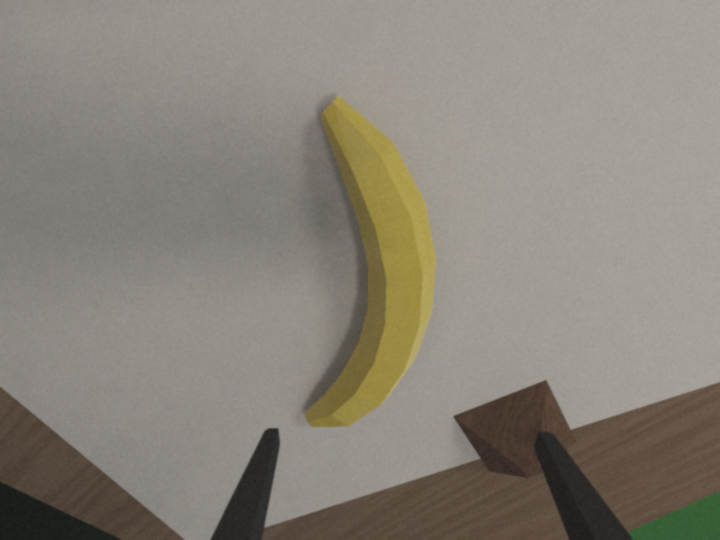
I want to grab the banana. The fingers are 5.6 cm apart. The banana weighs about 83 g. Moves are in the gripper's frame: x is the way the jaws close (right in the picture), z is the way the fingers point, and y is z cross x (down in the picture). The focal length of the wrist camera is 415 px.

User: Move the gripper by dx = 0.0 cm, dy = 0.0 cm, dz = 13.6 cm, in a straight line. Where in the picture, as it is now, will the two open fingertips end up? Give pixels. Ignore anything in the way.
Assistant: [327, 217] and [437, 218]

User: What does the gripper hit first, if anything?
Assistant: The table

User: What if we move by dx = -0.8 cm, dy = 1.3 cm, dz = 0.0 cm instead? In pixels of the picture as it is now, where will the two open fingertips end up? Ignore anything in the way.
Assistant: [247, 473] and [488, 477]

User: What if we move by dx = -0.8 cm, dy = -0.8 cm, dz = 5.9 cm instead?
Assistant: [284, 273] and [451, 275]
